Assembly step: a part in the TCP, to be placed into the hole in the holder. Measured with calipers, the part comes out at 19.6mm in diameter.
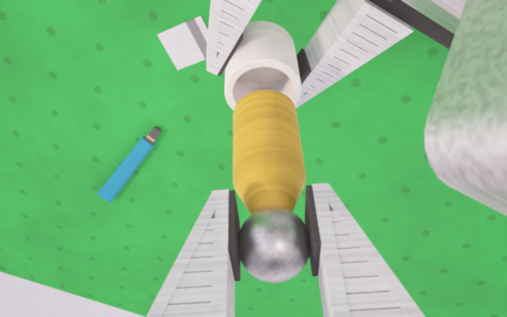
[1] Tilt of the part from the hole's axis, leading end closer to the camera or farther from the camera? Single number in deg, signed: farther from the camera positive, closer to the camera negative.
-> 0
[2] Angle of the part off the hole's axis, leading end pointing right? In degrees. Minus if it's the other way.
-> 0
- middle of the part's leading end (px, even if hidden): [264, 113]
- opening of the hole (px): [263, 92]
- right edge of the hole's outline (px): [293, 90]
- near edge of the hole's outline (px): [261, 66]
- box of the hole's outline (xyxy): [232, 66, 293, 115]
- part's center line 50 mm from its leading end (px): [274, 256]
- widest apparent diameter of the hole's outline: 61 px
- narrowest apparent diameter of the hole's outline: 48 px
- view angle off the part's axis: 41°
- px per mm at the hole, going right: 3.0
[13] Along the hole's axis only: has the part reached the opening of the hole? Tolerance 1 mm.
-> no
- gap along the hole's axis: 10.5 mm
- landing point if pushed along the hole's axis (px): [263, 92]
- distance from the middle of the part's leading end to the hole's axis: 0.0 mm
